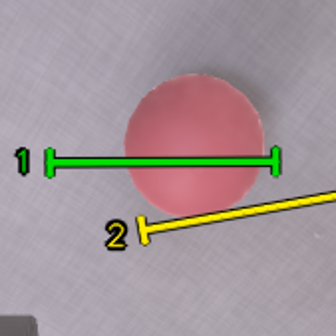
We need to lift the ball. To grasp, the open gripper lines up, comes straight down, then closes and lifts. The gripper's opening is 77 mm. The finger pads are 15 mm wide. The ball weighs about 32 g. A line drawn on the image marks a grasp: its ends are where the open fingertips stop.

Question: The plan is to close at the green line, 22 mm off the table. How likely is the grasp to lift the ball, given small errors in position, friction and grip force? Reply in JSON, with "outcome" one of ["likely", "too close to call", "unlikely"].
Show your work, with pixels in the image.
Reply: Open fingertips: [50, 162] and [275, 161]
Way in: clear.
The fingers overlap it by 25 mm from their tips.
Width at the pads: 46 mm
Once gripped, the pads press on it head-on.
Weight: about 32 g
Center of mass: [193, 148], 5 mm horizontally from the middle of where it's gripped
The pads can hold that.
Answer: {"outcome": "likely"}
